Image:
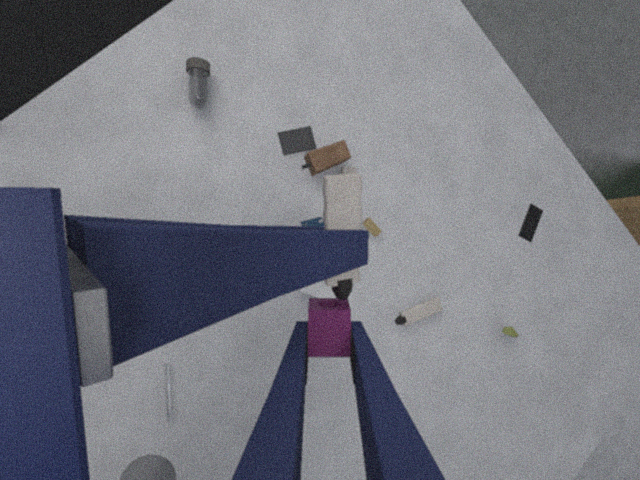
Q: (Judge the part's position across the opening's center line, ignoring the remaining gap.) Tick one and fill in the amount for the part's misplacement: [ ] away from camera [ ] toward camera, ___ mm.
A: Away from camera, 8.4 mm

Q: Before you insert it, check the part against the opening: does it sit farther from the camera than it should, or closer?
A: Farther

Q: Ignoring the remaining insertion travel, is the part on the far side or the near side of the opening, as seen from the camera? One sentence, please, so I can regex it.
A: It is on the far side.

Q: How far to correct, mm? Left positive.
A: 7.4 mm

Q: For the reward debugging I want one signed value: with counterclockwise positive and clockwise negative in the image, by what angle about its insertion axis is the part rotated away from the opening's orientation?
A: 18°

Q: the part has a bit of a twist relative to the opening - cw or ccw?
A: ccw

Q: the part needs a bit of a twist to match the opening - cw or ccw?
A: cw

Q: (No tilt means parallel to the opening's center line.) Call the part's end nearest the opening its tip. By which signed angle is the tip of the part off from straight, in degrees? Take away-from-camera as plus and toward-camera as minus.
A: +13°

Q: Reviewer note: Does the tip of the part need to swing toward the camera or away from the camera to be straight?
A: The tip needs to swing 13° toward the camera.
